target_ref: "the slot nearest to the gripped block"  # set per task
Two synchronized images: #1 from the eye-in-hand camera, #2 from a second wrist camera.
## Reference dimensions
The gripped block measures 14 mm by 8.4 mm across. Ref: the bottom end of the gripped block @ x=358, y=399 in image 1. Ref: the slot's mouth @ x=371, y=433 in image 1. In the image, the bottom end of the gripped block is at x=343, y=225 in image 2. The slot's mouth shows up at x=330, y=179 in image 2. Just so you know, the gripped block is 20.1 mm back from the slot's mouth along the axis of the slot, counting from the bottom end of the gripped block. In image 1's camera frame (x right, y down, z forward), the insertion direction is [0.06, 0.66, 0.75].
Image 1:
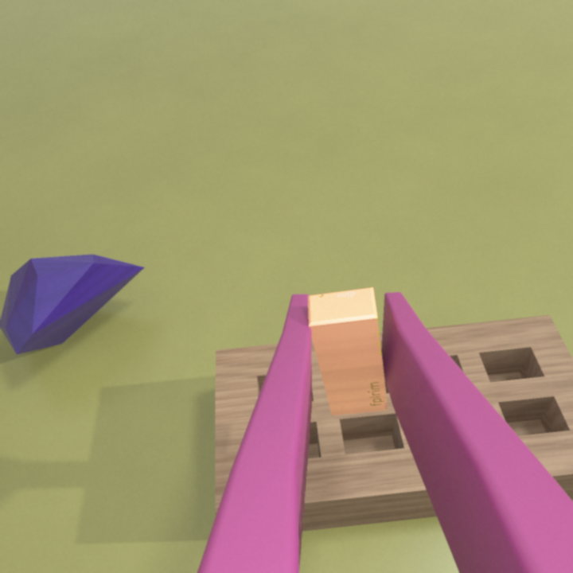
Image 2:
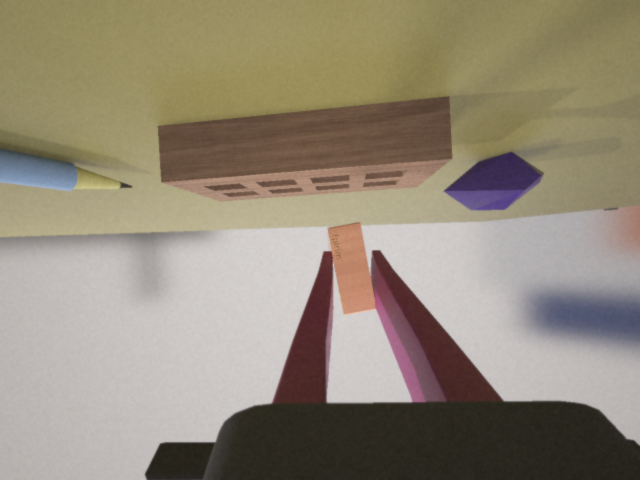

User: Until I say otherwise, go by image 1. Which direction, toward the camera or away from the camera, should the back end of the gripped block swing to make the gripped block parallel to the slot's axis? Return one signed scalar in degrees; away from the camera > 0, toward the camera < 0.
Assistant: 0
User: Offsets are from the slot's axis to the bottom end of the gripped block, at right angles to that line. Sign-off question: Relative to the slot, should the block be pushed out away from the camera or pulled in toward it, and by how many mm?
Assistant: Out away from the camera, 1 mm
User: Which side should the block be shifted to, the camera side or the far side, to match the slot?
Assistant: The far side, 1 mm.
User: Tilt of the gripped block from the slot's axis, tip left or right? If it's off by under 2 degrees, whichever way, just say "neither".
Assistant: Right
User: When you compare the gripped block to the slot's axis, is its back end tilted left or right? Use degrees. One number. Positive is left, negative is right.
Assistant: 8
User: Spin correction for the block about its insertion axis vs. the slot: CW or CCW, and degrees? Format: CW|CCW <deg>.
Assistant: CCW 5
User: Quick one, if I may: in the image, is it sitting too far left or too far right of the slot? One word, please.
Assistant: left
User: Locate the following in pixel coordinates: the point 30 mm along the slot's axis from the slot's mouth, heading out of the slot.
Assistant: x=378, y=376
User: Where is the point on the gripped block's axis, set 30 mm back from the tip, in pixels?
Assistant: x=345, y=327
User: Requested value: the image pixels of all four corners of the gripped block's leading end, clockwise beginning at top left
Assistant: x=332, y=390, x=382, y=385, x=385, y=409, x=334, y=414
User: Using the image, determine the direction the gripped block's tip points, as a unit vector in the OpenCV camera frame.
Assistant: [0.19, 0.67, 0.72]
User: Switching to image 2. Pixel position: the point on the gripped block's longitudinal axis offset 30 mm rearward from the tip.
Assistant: x=355, y=293
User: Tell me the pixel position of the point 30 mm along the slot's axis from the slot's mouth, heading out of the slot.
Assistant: x=334, y=248
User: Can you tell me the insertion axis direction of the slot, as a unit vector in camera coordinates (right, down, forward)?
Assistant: [-0.05, -1.00, -0.01]
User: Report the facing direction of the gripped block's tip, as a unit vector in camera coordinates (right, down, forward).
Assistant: [-0.19, -0.98, -0.04]
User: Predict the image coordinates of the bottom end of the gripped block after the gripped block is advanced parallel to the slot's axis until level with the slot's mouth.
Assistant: x=340, y=178
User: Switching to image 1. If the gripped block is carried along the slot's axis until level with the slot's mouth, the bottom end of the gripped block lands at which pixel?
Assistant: x=355, y=435
